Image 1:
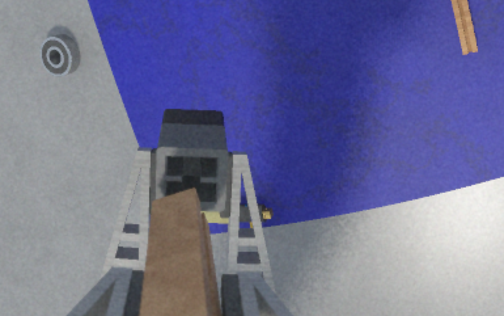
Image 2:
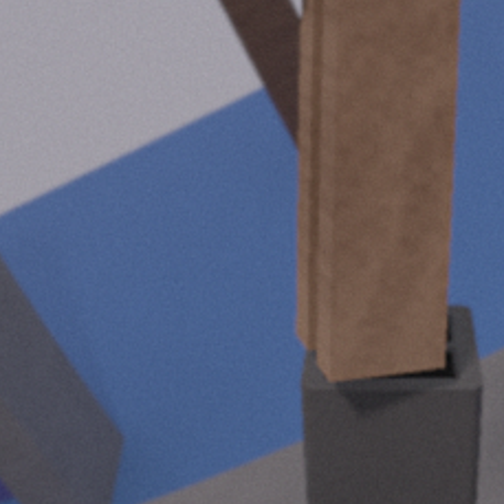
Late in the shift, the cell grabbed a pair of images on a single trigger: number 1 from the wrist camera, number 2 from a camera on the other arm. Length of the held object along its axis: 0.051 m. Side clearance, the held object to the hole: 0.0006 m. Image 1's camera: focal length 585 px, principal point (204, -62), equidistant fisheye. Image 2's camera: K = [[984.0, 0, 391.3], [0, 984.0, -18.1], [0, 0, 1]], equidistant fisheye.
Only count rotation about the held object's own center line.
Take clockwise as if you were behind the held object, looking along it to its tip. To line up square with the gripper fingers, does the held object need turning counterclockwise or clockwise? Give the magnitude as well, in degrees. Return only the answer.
Clockwise, 20.8 degrees

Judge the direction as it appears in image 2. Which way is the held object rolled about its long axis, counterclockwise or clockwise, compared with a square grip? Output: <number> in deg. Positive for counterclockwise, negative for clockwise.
20.8
